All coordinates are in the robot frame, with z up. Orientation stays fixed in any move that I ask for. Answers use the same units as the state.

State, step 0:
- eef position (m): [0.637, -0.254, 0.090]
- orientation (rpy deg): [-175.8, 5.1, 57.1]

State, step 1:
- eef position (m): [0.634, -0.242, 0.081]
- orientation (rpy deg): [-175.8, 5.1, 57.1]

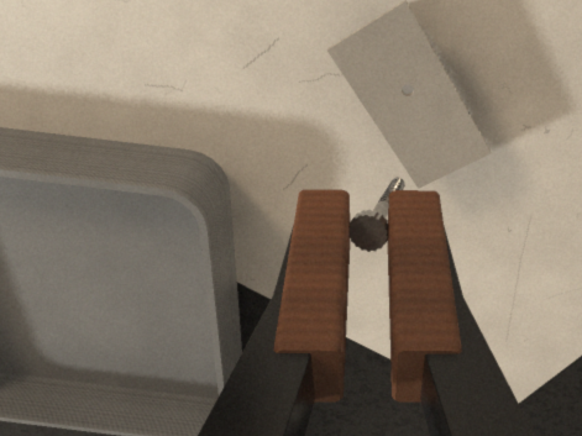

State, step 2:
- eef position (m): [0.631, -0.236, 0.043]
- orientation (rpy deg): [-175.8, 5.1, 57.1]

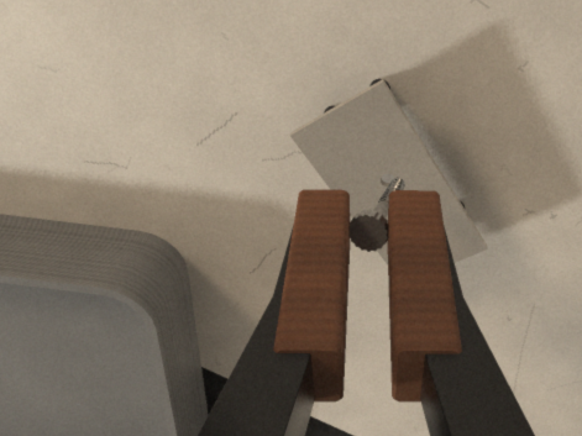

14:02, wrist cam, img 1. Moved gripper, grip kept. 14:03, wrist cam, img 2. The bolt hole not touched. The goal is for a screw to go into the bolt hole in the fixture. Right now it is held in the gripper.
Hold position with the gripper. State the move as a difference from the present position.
[0.000, 0.000, 0.000]
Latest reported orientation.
[-175.8, 5.1, 57.1]
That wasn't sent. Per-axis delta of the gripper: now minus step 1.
[-0.003, 0.006, -0.038]
